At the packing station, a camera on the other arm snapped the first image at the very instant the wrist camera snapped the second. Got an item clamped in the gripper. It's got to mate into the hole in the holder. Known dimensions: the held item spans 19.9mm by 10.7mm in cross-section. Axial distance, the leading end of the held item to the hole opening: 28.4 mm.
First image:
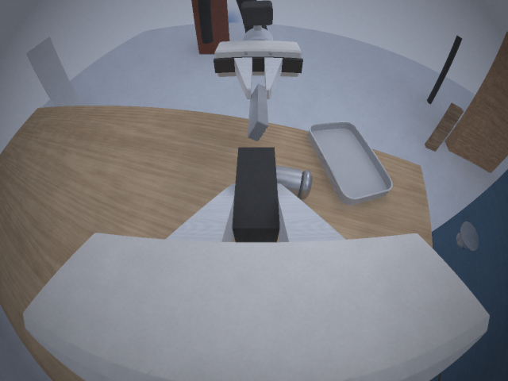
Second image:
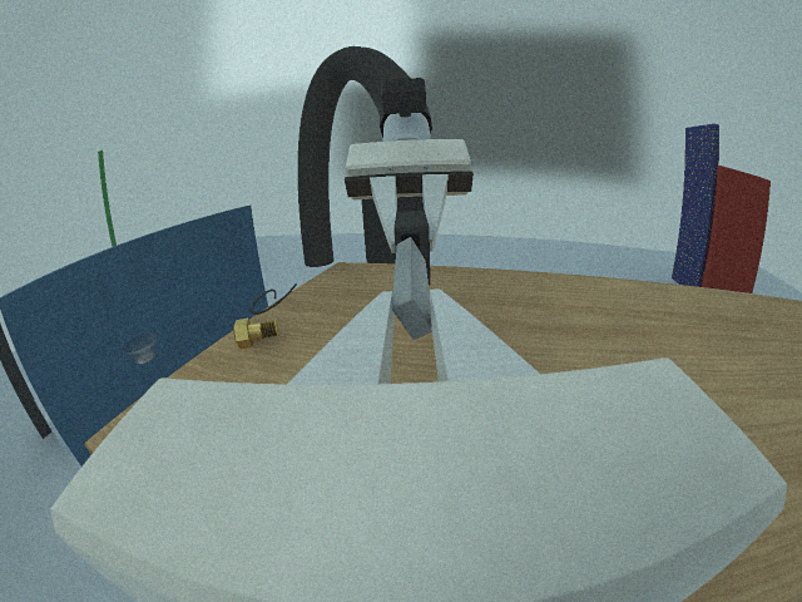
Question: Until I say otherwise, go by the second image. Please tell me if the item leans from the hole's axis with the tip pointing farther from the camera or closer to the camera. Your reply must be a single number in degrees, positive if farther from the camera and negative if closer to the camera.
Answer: -3.0
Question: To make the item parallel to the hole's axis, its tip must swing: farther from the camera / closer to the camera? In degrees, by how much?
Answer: Farther, 3.0°
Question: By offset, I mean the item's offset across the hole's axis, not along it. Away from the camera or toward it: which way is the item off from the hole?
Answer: toward
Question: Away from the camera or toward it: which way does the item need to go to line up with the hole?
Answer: away
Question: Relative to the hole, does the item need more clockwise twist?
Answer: Yes.
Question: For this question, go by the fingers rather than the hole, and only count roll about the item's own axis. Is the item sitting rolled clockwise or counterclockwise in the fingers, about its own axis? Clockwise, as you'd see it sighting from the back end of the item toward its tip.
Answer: Counterclockwise
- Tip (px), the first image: (257, 131)
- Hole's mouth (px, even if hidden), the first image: (258, 161)
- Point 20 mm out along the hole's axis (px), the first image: (258, 144)
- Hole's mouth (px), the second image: (410, 249)
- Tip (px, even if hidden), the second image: (411, 252)
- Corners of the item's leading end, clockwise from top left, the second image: (398, 244), (410, 237), (424, 260), (412, 267)
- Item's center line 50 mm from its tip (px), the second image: (412, 287)
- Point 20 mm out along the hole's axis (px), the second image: (411, 258)
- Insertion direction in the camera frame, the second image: [0.00, -0.45, 0.90]
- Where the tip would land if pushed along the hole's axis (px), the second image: (410, 241)
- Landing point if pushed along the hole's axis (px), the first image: (257, 155)
